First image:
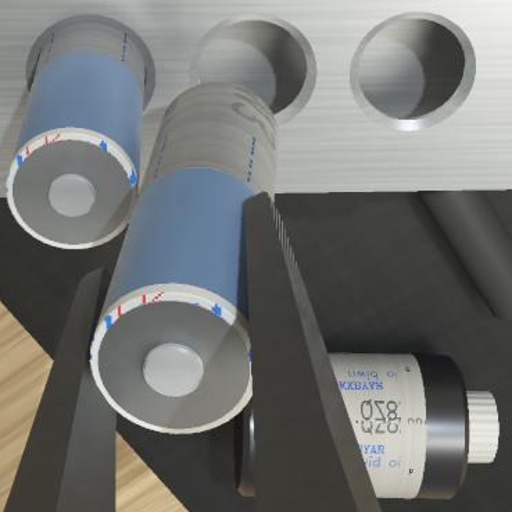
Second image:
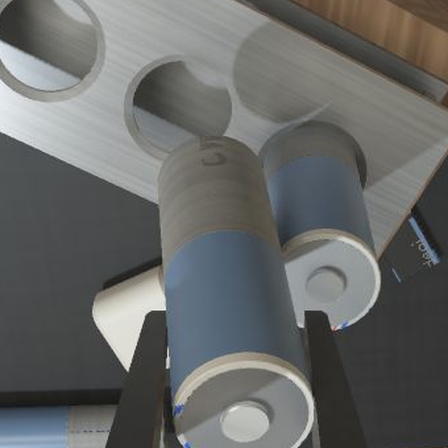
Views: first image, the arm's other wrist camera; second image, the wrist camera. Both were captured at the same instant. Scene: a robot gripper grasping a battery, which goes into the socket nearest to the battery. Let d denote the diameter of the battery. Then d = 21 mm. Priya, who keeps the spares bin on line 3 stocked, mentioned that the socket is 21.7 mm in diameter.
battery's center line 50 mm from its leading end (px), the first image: (190, 283)
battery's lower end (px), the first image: (219, 137)
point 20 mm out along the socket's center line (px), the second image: (178, 149)
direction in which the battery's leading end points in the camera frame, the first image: [0.06, -0.44, 0.89]
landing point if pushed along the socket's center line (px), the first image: (214, 75)
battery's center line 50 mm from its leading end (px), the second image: (233, 336)
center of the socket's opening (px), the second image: (182, 111)
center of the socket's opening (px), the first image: (253, 74)
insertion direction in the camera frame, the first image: [-0.05, -0.47, 0.88]
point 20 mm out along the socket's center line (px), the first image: (259, 116)
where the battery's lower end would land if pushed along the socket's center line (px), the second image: (213, 126)
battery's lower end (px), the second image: (211, 182)
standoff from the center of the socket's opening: 2.83 cm
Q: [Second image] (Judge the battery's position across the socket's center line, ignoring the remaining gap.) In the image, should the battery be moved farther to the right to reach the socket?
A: No
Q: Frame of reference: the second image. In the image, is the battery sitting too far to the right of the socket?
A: Yes
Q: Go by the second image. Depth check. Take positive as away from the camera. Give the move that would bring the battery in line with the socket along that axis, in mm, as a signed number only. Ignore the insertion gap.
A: -2.7
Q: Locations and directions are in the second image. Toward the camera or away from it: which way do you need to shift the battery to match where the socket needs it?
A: Toward
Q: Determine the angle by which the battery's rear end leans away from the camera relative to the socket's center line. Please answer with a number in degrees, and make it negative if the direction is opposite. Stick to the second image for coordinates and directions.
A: 4
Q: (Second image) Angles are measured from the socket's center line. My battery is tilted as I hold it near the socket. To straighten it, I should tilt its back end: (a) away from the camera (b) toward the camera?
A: b
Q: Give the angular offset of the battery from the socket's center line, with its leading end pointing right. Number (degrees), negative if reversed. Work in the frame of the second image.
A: -5
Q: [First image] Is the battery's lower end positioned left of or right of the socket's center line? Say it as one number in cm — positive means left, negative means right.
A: 0.75
